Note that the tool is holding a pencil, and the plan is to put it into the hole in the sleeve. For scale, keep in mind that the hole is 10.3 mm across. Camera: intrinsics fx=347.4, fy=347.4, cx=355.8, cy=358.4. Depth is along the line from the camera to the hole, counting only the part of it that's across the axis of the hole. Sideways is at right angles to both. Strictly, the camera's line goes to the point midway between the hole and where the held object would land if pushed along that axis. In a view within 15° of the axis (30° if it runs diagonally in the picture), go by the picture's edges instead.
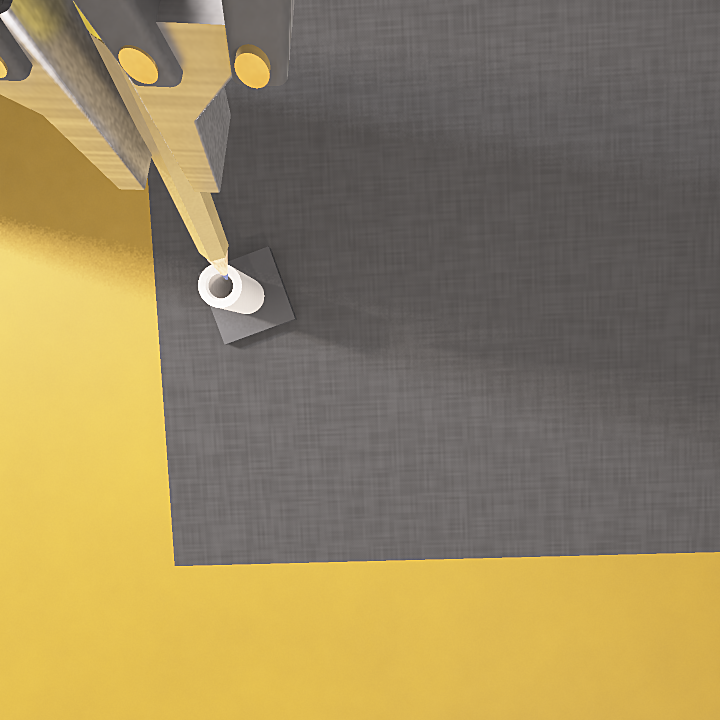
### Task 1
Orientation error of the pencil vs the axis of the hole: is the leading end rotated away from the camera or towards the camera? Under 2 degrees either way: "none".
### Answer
none
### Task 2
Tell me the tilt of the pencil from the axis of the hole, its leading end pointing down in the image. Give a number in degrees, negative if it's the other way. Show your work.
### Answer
Leading end at (226, 278)
50 mm back along its center line: (182, 174)
If it were straight, that would be at (142, 239)
The difference has a component of 78.1 px up in the image
At about 4.25 px/mm, that's 78.1 / 4.25 = 18.4 mm
Its tail end leans asin(18.4 / 50) = 22° that way, so its leading end points down in the image
So: 22
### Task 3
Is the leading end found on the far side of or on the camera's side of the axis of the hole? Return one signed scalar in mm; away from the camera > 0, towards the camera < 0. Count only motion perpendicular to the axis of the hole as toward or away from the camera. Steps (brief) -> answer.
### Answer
Leading end at (226, 278), hole at (219, 285)
Gap along the axis ≈ 10.7 mm
Pushed straight in, it lands at (237, 283)
Its miss has a component of 15.2 px towards the camera
Scale that way ≈ 2.44 px/mm
Offset = 15.2 / 2.44 = 6.2 mm
So: -6.2
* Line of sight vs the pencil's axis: 31 degrees
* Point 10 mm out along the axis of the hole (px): (209, 281)
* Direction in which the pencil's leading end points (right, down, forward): [-0.14, 0.29, 0.95]
